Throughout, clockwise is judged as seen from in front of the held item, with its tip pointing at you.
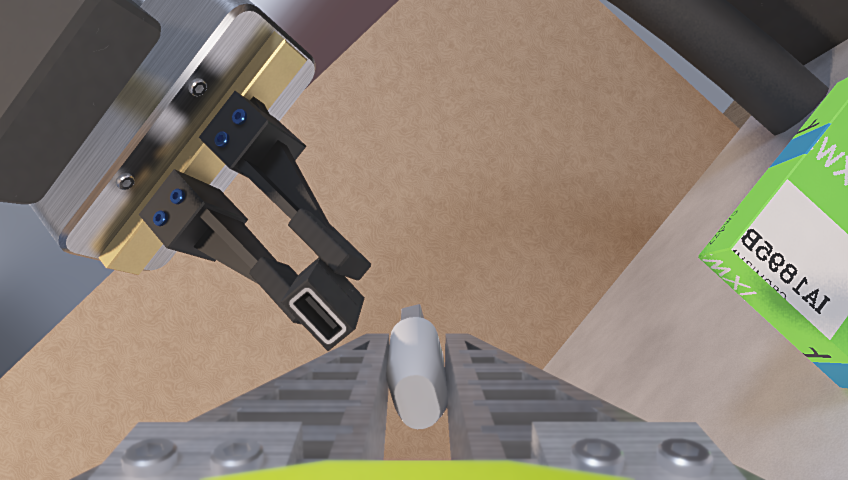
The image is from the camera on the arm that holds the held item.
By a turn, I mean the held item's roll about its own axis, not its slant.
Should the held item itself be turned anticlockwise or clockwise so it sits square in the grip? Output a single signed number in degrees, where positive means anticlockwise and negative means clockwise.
14.6
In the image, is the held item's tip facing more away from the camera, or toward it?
Away
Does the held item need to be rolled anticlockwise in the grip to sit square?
Yes
